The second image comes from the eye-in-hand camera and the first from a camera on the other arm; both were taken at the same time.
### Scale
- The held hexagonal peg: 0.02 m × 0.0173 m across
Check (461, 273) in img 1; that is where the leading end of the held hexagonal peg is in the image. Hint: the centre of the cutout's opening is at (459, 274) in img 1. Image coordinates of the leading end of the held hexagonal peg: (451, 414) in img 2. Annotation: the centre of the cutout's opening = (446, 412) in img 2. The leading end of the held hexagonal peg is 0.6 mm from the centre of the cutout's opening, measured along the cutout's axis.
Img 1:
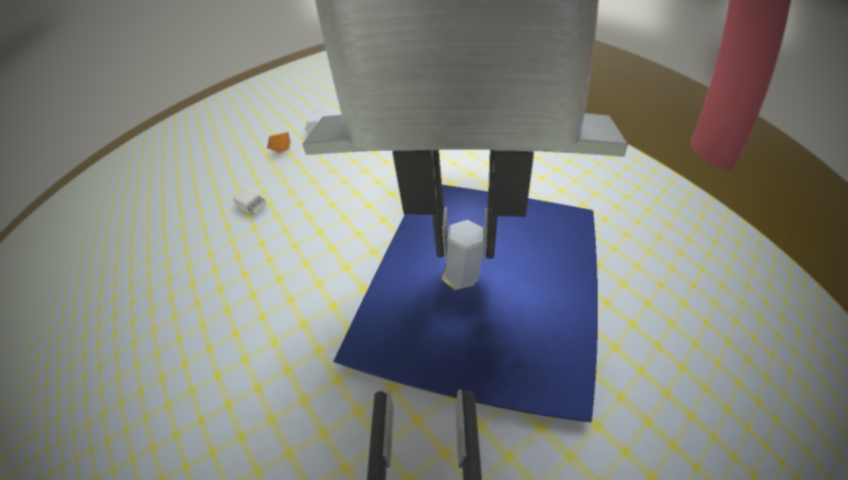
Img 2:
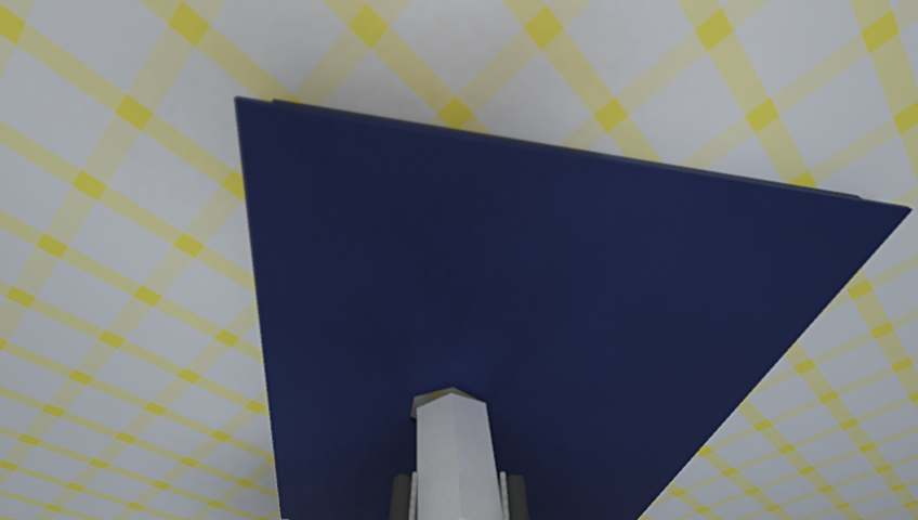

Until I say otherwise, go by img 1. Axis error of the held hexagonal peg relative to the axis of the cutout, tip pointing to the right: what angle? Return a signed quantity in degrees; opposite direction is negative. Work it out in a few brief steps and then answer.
Tip at (461, 273)
30 mm back along its center line: (466, 235)
If it were straight, that would be at (463, 235)
The difference has a component of 3.3 px to the right
At about 2.11 px/mm, that's 3.3 / 2.11 = 1.6 mm
Its rear end leans asin(1.6 / 30) = 3° that way, so its tip points to the left
Answer: -3
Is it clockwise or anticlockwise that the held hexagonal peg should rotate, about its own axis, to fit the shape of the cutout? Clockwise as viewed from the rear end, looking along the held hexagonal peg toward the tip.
Clockwise
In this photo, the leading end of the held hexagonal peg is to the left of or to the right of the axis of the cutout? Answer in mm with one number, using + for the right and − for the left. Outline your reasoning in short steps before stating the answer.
Tip at (461, 273), cutout at (459, 274)
Gap along the axis ≈ 0.6 mm
Pushed straight in, it lands at (461, 274)
Its miss has a component of 2.4 px to the right
Scale that way ≈ 1.85 px/mm
Offset = 2.4 / 1.85 = 1.3 mm
Answer: 1.3
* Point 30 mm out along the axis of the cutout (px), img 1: (460, 236)
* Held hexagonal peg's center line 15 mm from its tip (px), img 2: (455, 469)
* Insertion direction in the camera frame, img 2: [-0.03, -0.60, 0.80]
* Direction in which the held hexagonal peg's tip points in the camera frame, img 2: [-0.08, -0.59, 0.81]
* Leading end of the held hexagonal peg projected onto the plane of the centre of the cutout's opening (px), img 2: (451, 412)
